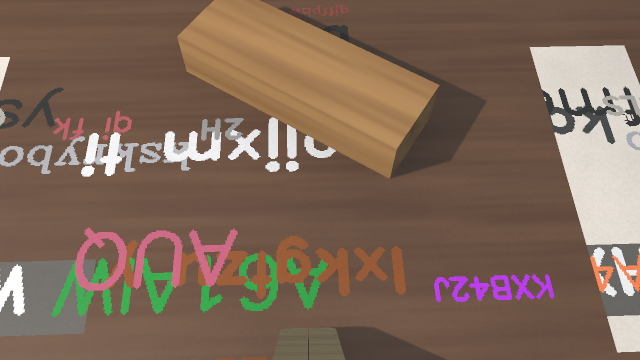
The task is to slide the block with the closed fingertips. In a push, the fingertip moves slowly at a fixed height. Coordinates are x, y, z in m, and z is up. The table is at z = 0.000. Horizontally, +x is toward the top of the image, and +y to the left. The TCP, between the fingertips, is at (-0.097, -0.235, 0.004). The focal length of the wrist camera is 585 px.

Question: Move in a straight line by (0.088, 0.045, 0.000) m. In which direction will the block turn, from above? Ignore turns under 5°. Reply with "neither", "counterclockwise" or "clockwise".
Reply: neither

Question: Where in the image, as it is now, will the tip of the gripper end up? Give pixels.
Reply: (159, 40)
